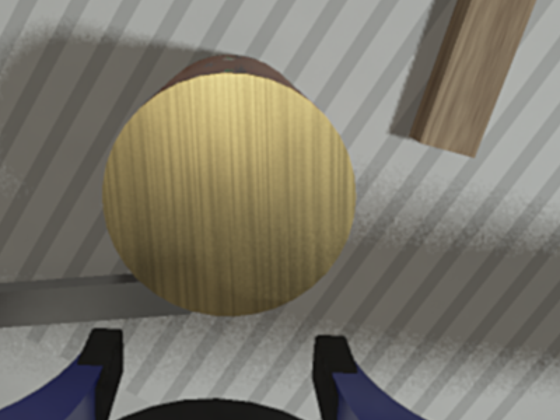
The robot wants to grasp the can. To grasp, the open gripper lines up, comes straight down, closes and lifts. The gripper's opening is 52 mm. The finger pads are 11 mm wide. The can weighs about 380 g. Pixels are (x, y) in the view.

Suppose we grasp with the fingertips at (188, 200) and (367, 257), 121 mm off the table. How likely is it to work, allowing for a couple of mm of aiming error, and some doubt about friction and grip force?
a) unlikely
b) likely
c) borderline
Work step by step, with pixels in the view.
Way in: clear.
Between the pads: nothing. They close 11 mm short of it.
Answer: a
